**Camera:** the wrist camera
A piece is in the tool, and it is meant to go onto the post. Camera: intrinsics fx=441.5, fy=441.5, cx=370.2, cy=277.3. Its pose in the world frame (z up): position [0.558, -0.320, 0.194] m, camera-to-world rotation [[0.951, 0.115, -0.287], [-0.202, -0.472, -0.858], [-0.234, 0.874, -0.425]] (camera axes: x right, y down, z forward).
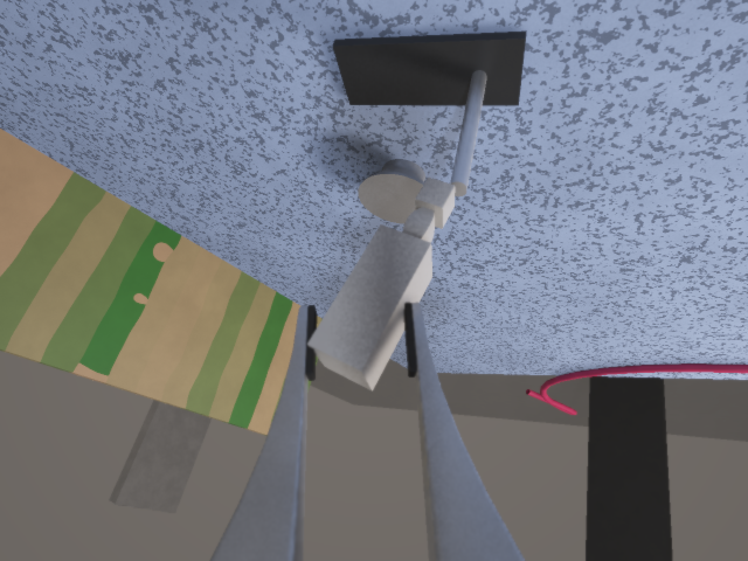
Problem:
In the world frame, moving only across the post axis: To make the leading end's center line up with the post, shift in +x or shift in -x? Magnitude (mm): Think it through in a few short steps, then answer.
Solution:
Move right ≈ 5.2 mm, along [0.99, -0.17, 0.00]
Move away from the camera ≈ -1.1 mm, along [-0.17, -0.99, 0.00]
x: 5.2 × 0.99 + -1.1 × -0.17 = 5.3 mm
So: 5.3 mm +x

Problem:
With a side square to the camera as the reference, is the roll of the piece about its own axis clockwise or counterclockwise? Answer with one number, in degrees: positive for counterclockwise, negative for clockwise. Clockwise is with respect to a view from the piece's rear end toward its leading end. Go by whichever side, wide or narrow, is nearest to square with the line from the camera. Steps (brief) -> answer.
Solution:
Across its leading end, its midline runs from (428, 187) to (455, 196)
Square to the camera, that would run from (428, 185) to (454, 199)
So it's rolled about 18° counterclockwise
So: 18

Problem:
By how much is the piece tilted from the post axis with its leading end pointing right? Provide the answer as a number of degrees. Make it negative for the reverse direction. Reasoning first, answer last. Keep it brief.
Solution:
Leading end at (441, 192)
50 mm back along its center line: (371, 315)
If it were straight, that would be at (413, 328)
The difference has a component of 43.4 px left
At about 3.4 px/mm, that's 43.4 / 3.4 = 12.8 mm
Its rear end leans asin(12.8 / 50) = 15° that way, so its leading end points right
So: 15

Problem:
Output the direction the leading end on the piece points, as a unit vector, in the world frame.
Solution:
[0.25, -0.02, -0.97]

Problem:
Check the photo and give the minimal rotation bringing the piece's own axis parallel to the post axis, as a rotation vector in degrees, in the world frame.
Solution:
[1, 15, 0]

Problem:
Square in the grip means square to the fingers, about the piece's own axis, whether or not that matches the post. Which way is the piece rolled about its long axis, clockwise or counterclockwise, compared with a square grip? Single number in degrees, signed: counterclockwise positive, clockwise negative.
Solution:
9

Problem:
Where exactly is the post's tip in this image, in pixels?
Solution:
(458, 189)

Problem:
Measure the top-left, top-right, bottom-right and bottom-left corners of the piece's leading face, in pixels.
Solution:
(427, 176), (455, 184), (454, 207), (428, 198)

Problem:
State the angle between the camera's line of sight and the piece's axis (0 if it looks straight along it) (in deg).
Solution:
55

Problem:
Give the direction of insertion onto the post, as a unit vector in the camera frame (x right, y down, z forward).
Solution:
[0.23, -0.87, 0.43]

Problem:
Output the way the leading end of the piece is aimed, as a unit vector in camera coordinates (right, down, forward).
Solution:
[0.47, -0.80, 0.36]

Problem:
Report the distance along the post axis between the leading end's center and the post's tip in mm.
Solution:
1.4 mm

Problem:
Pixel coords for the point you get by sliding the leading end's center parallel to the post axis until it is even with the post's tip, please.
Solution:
(442, 188)
